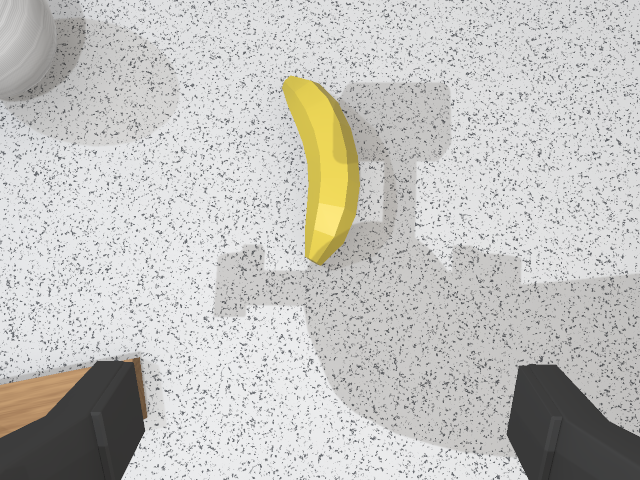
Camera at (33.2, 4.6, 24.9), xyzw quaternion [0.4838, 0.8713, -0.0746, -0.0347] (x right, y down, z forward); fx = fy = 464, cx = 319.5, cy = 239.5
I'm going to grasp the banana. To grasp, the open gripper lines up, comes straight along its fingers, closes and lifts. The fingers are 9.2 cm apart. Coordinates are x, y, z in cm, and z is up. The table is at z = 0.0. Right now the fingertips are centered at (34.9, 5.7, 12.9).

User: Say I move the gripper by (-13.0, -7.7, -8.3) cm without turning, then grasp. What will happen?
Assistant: The fingers miss it, and close on air.
